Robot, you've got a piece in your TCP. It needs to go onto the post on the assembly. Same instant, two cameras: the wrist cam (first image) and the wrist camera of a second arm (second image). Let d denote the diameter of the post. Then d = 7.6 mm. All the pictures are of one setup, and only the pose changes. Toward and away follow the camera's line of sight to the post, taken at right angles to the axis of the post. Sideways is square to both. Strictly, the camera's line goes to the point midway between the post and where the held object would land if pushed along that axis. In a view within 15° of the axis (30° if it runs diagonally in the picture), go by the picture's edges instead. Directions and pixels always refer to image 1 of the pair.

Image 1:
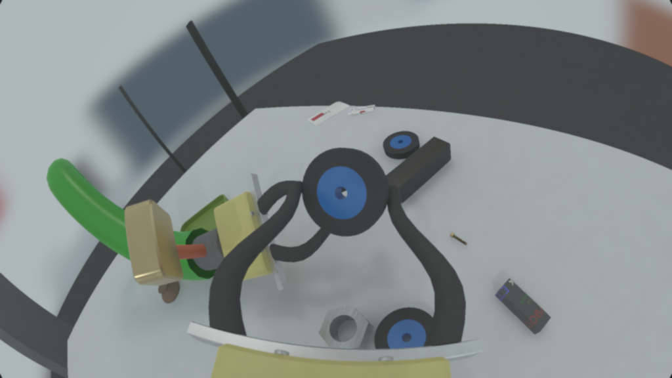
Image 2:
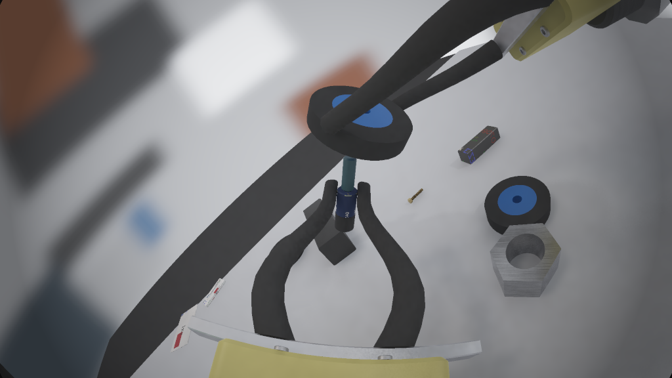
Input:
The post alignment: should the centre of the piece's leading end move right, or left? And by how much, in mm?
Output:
Right, 1.6 mm
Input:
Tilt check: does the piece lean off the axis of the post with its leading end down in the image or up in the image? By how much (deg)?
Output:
Up, 16 degrees
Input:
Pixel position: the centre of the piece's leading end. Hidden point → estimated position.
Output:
(347,190)
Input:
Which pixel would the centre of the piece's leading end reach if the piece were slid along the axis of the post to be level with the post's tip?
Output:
(350,194)
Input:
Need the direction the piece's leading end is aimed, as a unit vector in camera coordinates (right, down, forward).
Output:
[0.39, -0.13, 0.91]

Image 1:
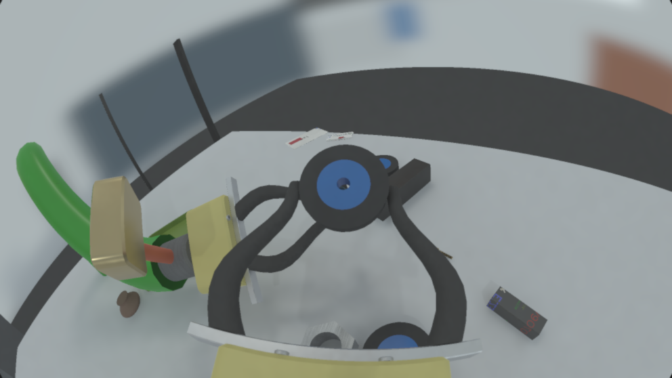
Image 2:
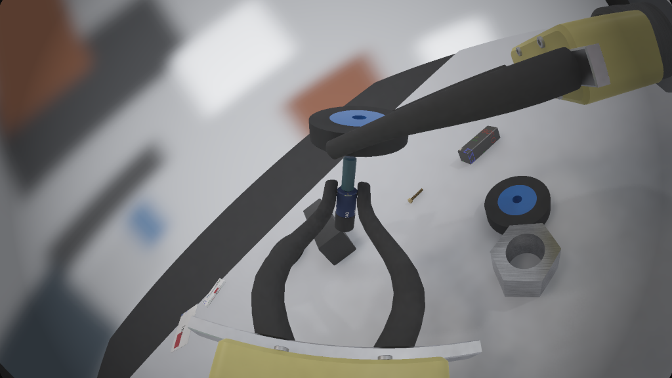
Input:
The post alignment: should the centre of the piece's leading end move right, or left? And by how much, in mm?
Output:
Left, 2.4 mm
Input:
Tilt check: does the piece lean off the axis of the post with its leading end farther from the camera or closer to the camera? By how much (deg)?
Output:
Closer, 2 degrees
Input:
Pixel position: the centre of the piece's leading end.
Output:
(344,190)
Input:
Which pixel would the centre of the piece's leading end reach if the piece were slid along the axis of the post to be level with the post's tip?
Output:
(344,195)
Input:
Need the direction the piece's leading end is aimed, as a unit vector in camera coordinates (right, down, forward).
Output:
[0.12, 0.36, 0.93]

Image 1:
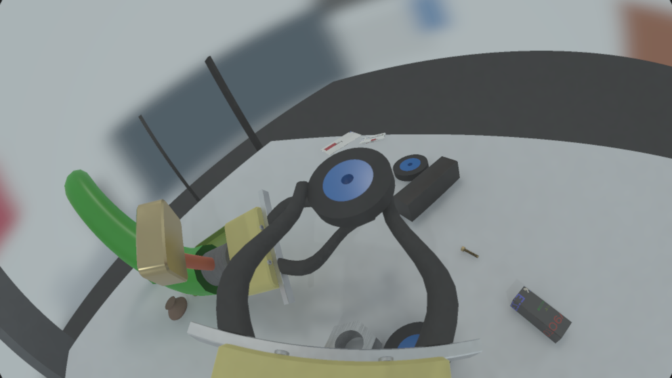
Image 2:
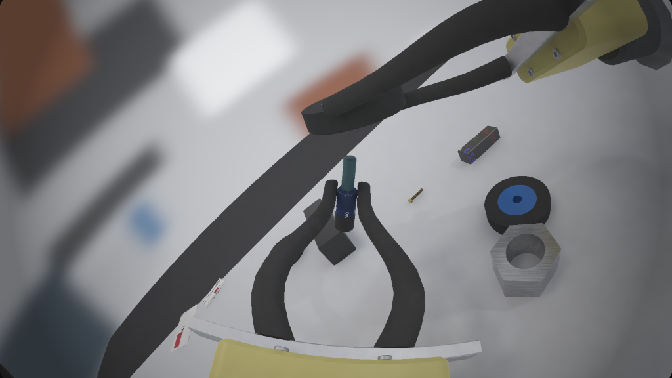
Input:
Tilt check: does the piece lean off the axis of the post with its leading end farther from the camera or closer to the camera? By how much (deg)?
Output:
Closer, 21 degrees
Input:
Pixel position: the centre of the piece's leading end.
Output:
(353,190)
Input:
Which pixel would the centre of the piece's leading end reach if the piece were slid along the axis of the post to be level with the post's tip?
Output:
(358,200)
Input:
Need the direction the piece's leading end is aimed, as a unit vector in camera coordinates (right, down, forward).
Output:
[0.36, 0.60, 0.72]

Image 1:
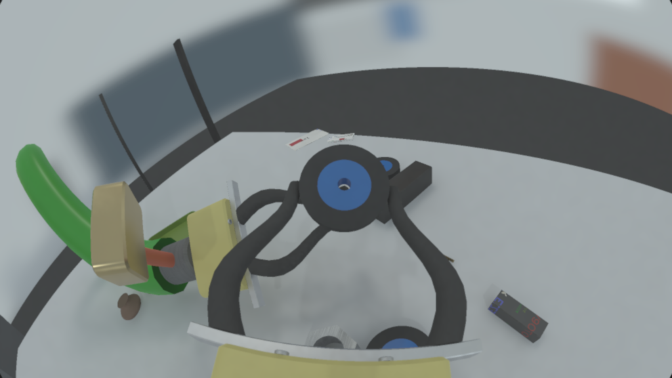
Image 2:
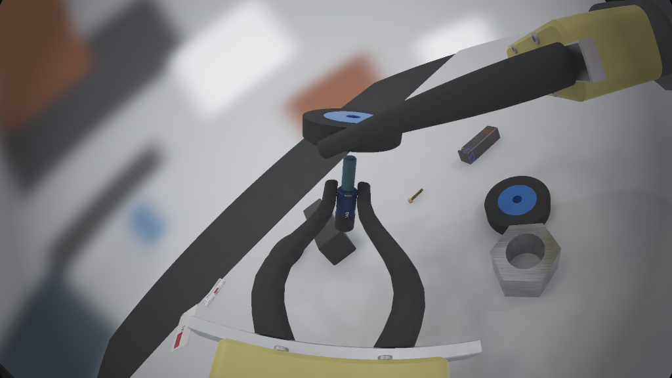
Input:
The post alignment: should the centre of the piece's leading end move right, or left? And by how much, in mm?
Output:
0.0 mm
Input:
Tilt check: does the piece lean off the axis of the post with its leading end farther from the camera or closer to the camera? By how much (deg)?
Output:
0 degrees
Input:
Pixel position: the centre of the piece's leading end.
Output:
(344,190)
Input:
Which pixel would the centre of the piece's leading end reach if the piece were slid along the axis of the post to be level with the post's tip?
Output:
(343,196)
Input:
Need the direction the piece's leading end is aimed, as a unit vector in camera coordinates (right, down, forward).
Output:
[0.01, 0.33, 0.94]

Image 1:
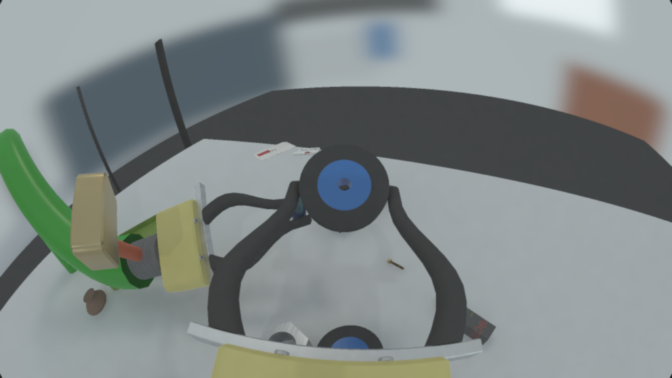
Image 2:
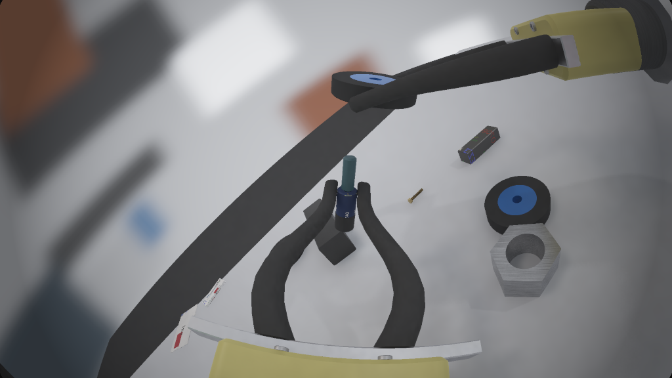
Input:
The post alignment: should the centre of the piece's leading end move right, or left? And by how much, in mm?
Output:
Left, 29.2 mm
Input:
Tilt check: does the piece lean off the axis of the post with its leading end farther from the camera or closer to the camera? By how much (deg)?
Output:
Farther, 5 degrees
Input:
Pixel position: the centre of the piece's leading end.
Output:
(344,190)
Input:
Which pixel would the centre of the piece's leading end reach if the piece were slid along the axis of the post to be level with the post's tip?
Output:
(337,206)
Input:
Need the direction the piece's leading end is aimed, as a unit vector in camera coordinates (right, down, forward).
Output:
[0.01, 0.33, 0.94]

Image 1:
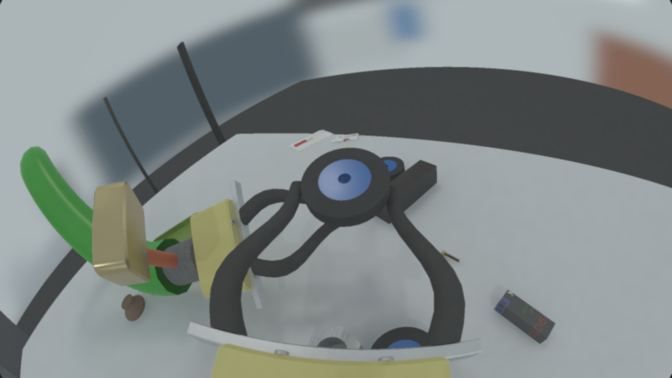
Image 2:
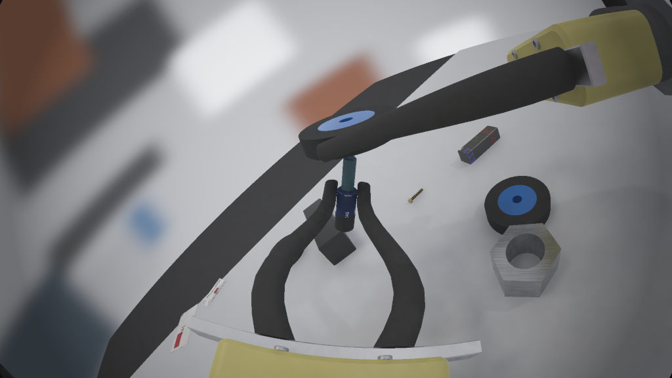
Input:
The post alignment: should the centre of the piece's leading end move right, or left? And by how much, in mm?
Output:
Left, 0.1 mm
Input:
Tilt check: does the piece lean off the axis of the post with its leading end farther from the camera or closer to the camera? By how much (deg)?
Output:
Closer, 18 degrees
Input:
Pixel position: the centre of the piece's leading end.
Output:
(346,189)
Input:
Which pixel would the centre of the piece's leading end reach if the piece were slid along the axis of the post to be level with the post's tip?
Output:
(346,195)
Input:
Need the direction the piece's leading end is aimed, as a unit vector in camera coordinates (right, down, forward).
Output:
[0.17, 0.61, 0.77]
